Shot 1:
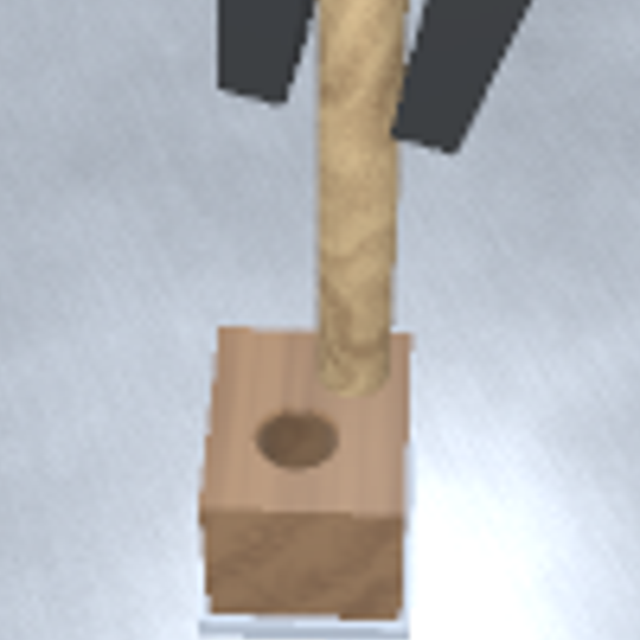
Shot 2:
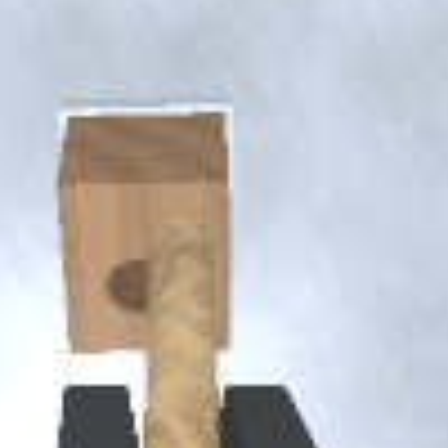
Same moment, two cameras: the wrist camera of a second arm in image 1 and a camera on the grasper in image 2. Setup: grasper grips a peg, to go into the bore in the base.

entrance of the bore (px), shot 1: (297, 436)
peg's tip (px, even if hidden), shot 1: (352, 376)
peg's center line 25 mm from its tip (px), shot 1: (356, 243)
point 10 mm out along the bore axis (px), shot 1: (295, 386)
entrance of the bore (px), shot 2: (138, 289)
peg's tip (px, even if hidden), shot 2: (180, 241)
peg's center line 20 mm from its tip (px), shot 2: (181, 313)
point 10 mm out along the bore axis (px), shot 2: (136, 324)
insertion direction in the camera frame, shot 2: [0.17, -0.52, 0.84]
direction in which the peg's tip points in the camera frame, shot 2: [0.16, -0.52, 0.84]
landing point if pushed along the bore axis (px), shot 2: (180, 236)
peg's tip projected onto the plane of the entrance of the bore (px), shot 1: (352, 383)

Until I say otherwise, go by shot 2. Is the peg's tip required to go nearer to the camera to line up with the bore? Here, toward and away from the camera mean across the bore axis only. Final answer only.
no

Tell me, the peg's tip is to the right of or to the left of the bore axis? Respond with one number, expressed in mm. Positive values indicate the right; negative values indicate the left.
7

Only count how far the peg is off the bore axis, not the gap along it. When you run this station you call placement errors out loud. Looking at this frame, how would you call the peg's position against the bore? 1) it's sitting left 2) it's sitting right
2

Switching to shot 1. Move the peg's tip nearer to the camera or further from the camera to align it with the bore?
nearer
